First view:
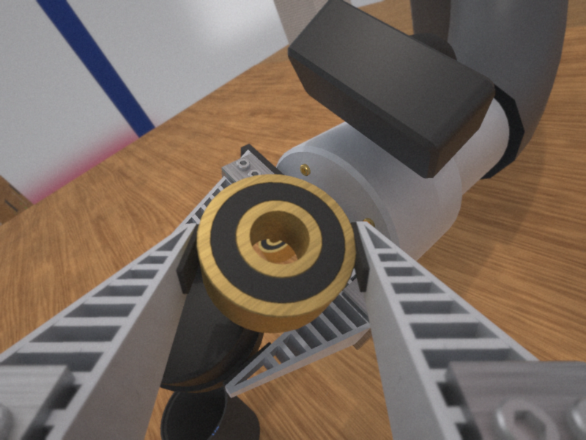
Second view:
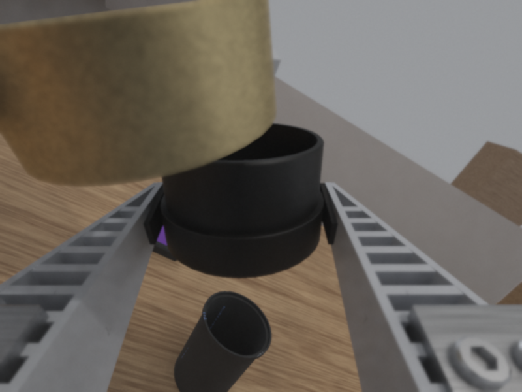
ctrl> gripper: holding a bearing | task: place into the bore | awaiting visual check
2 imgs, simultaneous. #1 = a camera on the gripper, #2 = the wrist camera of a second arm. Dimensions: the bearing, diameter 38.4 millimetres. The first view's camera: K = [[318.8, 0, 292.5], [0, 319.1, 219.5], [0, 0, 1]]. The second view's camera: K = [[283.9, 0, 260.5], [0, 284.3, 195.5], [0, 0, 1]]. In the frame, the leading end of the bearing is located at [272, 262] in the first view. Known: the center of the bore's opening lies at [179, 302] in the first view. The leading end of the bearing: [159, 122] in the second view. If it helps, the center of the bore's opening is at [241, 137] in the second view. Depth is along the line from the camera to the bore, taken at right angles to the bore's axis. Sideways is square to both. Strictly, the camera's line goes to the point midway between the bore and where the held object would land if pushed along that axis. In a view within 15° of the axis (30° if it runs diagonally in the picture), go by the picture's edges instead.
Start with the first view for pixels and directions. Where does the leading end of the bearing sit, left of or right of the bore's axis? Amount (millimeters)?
right, 27.4 mm
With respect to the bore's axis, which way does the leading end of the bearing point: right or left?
left
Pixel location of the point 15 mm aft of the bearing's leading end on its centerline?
[279, 236]
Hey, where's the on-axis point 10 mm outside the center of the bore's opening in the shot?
[167, 292]
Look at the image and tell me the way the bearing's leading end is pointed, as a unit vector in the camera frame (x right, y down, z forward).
[-0.18, 0.52, 0.84]
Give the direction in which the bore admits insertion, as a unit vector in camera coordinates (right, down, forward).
[0.01, 0.49, 0.87]
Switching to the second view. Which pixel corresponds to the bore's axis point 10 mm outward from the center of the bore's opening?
[240, 96]
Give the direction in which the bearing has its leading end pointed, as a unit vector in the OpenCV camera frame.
[0.10, 0.82, 0.57]
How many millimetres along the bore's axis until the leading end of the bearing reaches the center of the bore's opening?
8.8 mm
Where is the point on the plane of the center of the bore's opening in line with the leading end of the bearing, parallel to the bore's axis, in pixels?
[167, 172]
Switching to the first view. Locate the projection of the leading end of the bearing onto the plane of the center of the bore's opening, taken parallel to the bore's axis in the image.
[274, 273]
